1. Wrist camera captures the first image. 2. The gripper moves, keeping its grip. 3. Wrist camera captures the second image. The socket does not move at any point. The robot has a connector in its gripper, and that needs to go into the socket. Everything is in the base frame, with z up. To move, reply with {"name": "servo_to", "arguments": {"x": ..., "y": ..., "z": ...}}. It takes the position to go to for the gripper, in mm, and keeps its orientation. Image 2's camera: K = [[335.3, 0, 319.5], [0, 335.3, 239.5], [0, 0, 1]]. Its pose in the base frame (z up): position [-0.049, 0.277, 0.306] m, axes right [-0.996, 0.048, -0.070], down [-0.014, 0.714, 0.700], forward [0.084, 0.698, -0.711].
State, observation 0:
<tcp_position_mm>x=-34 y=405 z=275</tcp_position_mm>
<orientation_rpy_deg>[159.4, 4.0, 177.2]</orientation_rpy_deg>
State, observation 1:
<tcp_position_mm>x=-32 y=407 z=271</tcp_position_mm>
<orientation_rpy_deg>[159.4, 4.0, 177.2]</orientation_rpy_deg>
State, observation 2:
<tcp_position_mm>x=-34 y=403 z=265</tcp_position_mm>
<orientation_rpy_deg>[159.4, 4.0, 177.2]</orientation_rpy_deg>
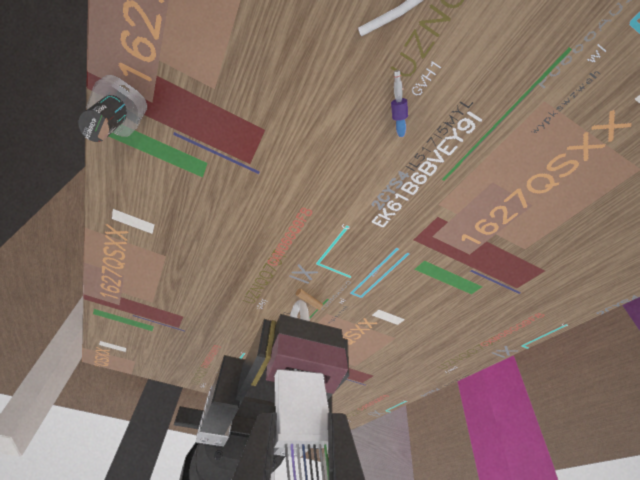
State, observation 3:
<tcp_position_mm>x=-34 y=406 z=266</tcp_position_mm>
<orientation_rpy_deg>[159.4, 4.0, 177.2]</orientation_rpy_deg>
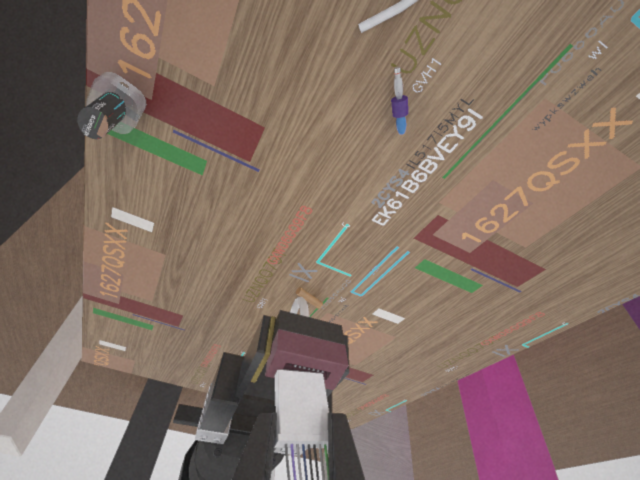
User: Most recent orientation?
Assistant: [159.4, 4.0, 177.2]
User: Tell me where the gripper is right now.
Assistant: x=-34 y=406 z=266
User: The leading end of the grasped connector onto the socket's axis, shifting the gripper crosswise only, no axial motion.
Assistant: {"name": "servo_to", "arguments": {"x": -37, "y": 407, "z": 266}}
